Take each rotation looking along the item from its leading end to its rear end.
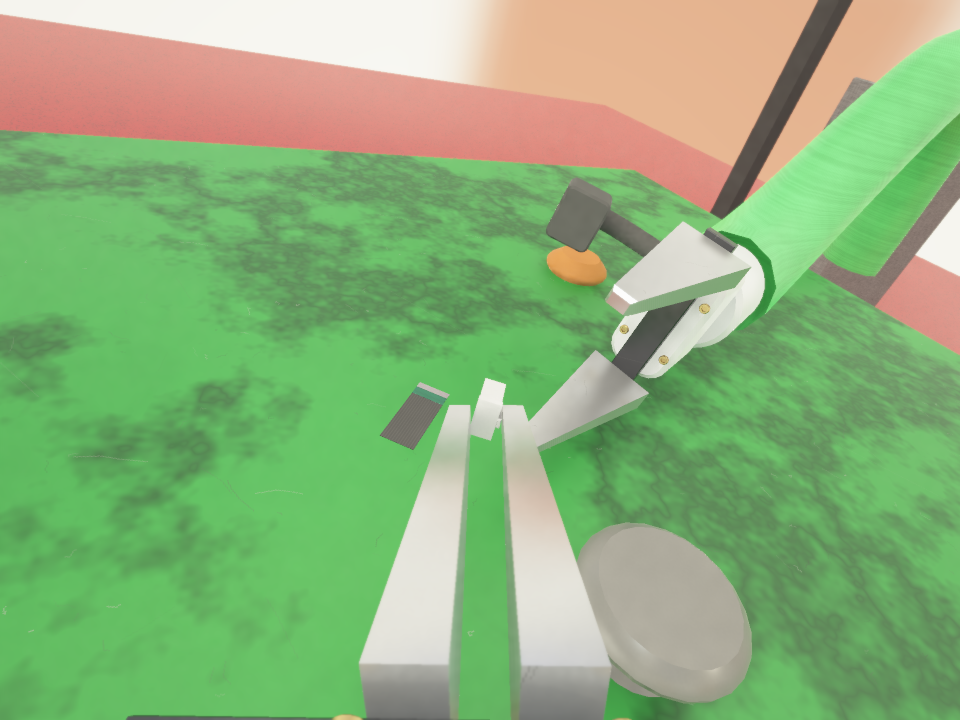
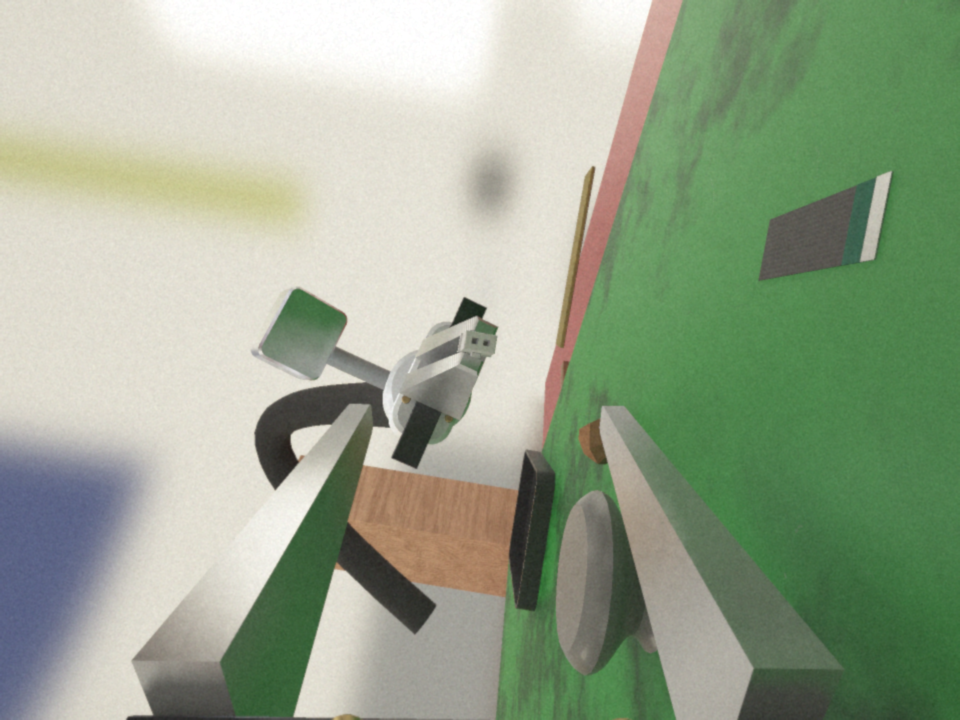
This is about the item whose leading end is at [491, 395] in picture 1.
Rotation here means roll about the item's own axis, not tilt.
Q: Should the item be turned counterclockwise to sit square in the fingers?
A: No
